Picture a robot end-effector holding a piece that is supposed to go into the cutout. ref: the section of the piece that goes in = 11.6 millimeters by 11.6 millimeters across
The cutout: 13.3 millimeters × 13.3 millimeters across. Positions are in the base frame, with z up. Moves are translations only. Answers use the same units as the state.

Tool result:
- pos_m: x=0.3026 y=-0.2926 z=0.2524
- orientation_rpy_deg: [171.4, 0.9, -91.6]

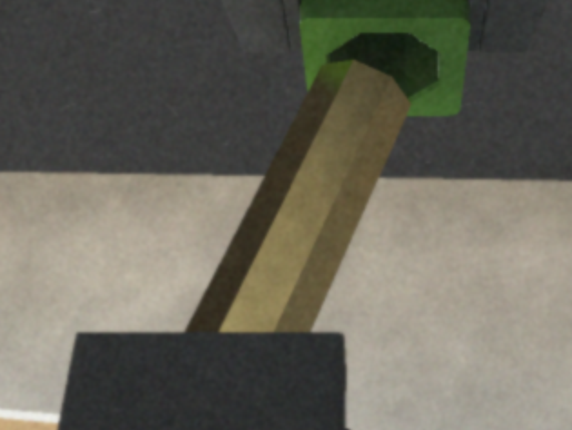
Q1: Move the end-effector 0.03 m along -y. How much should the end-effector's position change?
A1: x=0.0000 y=-0.0300 z=0.0000
